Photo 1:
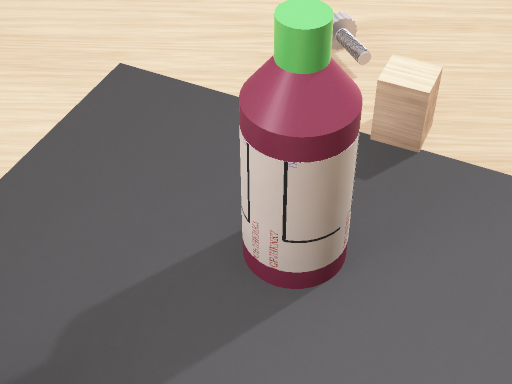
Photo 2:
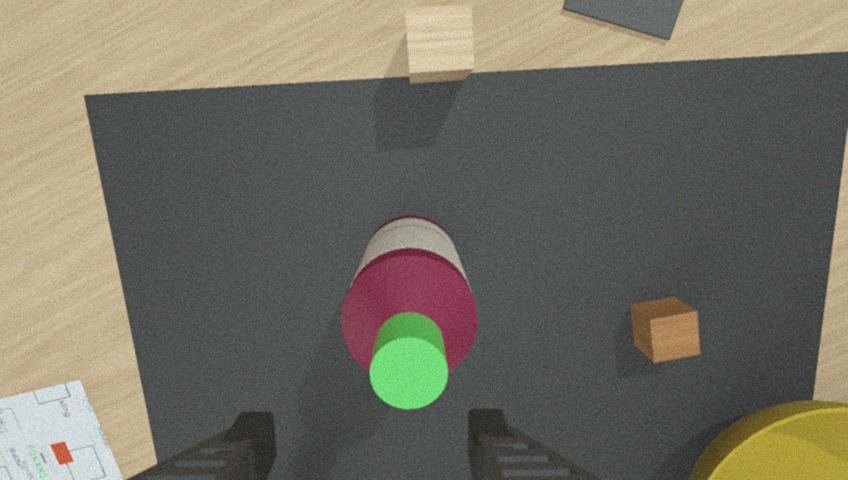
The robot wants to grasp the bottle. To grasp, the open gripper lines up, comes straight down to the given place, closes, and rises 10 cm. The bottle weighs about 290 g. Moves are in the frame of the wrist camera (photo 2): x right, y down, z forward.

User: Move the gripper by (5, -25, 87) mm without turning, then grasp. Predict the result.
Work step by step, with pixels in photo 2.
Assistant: Open fingertips: (353, 289) and (460, 288)
Their height above the table: 132 mm
Way in: clear.
The fingers overlap it by 3 mm from their tips.
They meet a corner or a slope.
That's too steep for friction to hold.
Answer: It slips out as the fingers close.

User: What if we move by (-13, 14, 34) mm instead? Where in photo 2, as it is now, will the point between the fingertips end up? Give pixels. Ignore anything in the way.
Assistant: (341, 435)

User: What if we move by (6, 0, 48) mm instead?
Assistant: (404, 374)

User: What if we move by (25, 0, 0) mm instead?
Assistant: (480, 433)

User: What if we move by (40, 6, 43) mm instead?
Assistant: (510, 397)

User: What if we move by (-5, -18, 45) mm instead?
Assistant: (372, 323)

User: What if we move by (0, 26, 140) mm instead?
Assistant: (401, 374)

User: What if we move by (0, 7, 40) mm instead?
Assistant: (385, 404)
